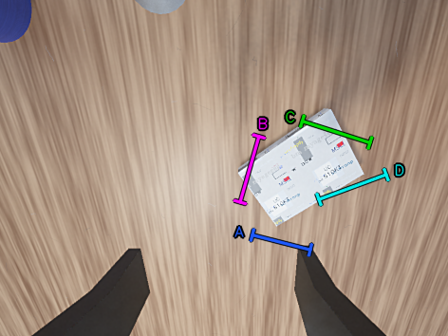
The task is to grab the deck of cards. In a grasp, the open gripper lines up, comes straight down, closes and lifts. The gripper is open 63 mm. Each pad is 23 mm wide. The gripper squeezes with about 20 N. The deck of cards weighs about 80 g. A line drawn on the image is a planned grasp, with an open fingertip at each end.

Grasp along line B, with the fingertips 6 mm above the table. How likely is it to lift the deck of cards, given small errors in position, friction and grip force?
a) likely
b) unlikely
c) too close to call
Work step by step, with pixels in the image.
Open fingertips: [240, 202] and [258, 136]
Way in: clear.
The fingers overlap it by 12 mm from their tips.
They meet a corner or a slope.
That's too steep for friction to hold.
Answer: b
